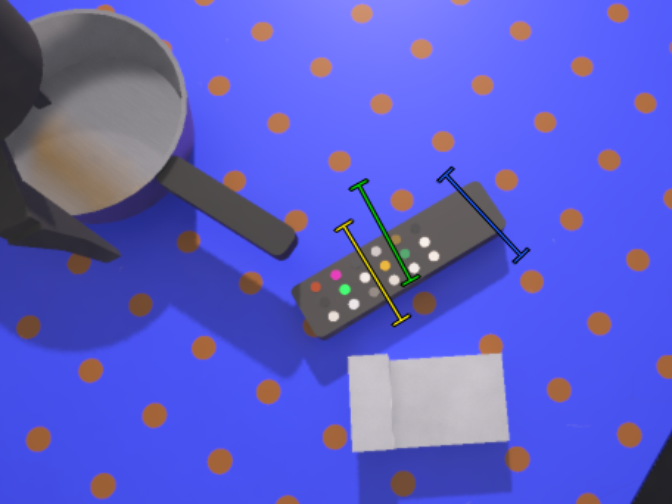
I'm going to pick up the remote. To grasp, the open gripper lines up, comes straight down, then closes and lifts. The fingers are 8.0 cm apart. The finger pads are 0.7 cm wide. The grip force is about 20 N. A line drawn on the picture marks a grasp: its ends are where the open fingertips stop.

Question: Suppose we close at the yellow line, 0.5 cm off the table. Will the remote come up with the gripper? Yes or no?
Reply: Yes
